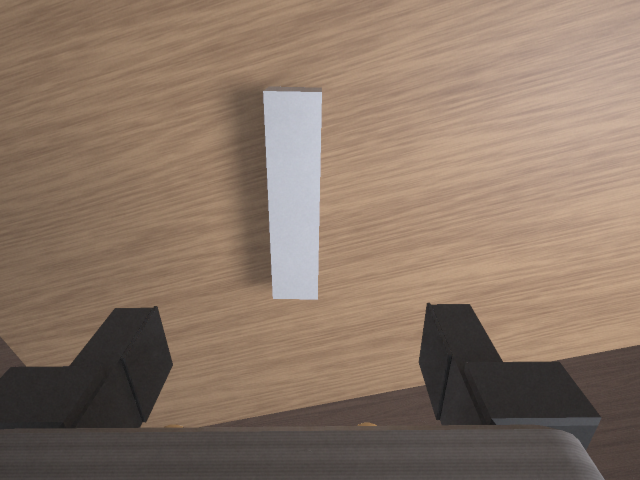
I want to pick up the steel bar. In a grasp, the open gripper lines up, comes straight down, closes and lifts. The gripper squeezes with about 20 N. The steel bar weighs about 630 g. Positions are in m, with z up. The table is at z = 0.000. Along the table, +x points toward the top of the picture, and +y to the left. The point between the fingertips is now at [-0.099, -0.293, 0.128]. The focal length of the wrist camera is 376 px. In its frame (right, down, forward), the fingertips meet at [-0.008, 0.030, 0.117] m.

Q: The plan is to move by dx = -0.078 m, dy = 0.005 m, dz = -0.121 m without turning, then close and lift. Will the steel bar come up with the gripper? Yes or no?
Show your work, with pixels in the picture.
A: Open fingertips: [243, 302] and [358, 301]
Their height above the table: 0.006 m
Way in: clear.
Between the pads: nothing. They close 0.002 m to the side of it.
Answer: No
